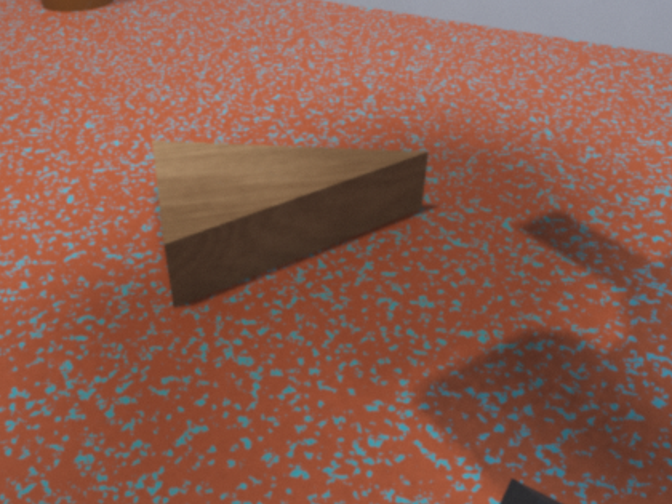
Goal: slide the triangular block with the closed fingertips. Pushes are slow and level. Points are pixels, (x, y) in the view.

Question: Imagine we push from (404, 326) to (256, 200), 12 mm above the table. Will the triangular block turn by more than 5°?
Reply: No
